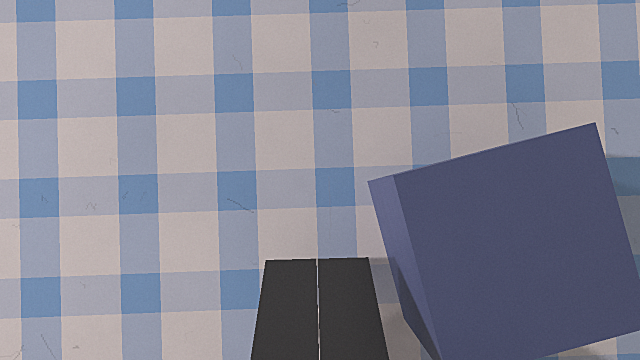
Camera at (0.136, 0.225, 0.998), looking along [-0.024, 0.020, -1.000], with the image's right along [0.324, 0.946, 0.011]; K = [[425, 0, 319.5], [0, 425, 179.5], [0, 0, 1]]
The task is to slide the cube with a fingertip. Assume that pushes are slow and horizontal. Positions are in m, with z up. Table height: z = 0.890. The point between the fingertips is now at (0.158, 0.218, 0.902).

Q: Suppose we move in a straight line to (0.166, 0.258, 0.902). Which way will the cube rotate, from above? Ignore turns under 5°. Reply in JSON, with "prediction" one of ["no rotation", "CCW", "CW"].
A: {"prediction": "CCW"}

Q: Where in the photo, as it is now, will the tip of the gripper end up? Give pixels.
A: (496, 271)

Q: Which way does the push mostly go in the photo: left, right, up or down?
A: right

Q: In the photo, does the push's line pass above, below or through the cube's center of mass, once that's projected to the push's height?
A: Below it

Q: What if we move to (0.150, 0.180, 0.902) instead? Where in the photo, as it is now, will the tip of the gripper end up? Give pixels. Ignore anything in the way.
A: (141, 317)

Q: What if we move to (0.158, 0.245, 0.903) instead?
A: (428, 257)
